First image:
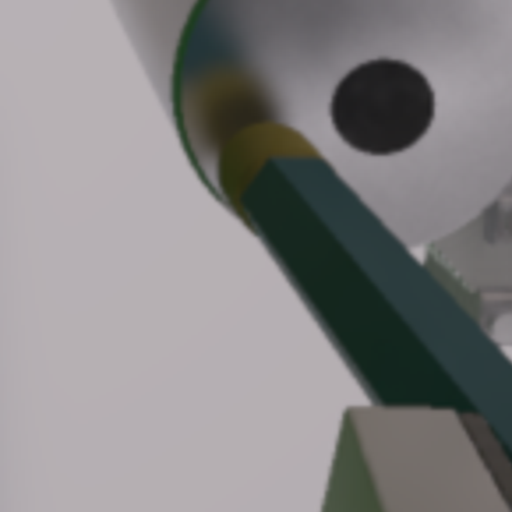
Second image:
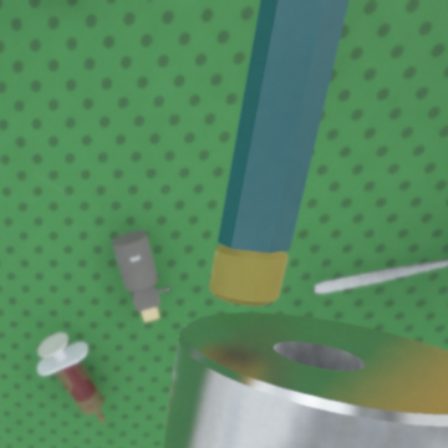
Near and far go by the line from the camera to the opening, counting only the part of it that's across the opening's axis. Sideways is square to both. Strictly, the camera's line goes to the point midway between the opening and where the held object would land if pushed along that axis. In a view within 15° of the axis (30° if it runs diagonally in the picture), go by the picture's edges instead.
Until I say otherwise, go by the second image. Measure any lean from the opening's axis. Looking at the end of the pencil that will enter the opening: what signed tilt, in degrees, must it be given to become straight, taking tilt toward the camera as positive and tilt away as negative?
3°

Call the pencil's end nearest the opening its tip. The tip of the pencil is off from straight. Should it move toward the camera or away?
toward

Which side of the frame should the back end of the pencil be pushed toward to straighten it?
Left

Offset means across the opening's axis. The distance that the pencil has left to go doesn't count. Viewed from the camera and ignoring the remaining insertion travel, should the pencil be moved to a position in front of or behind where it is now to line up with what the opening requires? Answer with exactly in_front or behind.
in_front

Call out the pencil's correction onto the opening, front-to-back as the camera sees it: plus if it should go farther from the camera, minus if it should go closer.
-8 mm

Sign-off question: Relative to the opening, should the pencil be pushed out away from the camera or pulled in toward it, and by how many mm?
In toward the camera, 8 mm

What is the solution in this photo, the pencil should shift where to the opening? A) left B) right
B
